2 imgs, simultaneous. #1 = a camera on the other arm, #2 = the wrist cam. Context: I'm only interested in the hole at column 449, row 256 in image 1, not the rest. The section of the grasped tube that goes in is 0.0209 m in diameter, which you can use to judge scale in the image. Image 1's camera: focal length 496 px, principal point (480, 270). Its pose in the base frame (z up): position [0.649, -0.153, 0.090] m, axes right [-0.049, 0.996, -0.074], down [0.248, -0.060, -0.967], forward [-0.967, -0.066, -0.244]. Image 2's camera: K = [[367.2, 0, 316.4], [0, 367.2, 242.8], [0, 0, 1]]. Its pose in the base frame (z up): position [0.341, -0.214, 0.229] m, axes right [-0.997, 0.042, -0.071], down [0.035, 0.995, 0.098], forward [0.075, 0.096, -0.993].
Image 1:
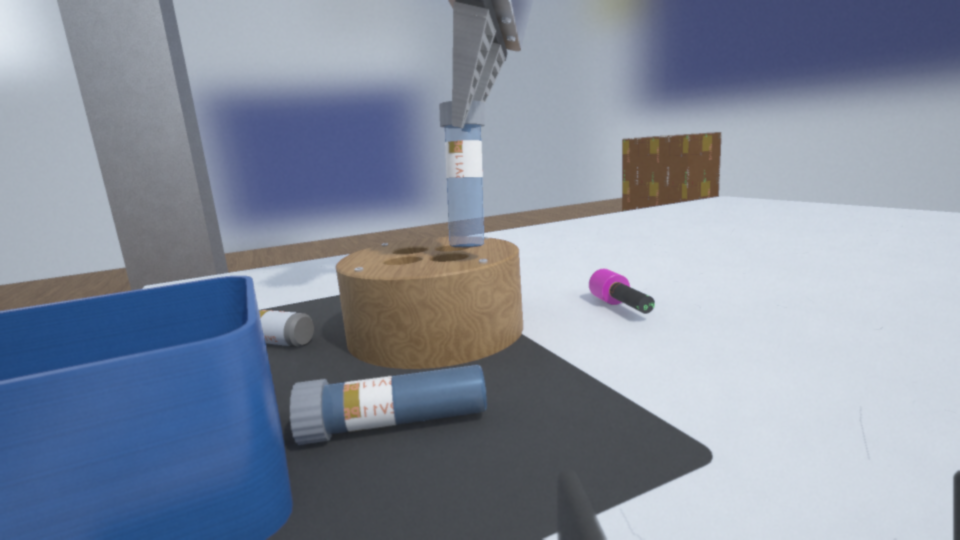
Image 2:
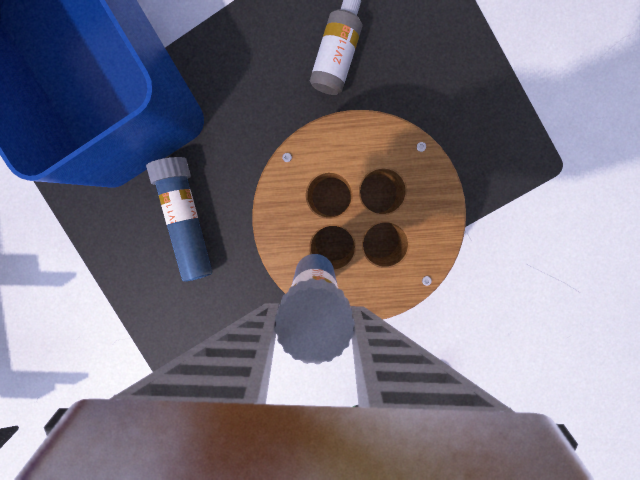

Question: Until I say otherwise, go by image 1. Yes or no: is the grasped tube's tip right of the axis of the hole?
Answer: Yes

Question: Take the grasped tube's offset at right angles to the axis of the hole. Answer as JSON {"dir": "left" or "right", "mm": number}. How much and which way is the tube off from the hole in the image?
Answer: {"dir": "right", "mm": 11.1}

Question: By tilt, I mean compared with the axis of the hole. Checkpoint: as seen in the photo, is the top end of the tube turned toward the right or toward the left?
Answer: right

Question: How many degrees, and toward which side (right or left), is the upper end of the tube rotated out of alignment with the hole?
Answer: 2.8° to the right

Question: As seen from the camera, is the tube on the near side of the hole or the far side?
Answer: near

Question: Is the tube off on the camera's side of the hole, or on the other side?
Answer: the camera's side

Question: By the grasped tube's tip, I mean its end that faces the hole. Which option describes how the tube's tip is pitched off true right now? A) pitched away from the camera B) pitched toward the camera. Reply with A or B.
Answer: B
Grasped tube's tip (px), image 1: (466, 245)
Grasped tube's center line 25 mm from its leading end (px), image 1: (465, 203)
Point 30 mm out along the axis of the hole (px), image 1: (445, 208)
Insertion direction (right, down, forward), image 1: [0.07, 0.97, 0.24]
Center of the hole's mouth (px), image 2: (332, 247)
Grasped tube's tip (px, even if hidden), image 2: (314, 272)
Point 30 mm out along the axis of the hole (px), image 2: (330, 254)
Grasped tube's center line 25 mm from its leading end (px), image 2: (314, 283)
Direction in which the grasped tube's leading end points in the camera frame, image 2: [-0.01, -0.14, 0.99]
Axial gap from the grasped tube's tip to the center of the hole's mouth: 8.4 mm
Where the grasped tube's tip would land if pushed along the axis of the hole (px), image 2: (315, 269)
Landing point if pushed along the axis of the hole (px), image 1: (468, 259)

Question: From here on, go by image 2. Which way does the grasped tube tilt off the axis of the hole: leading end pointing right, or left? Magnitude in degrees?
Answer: 4.4 degrees left

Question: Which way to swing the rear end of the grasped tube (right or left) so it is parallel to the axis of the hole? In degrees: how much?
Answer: 4.4 degrees left
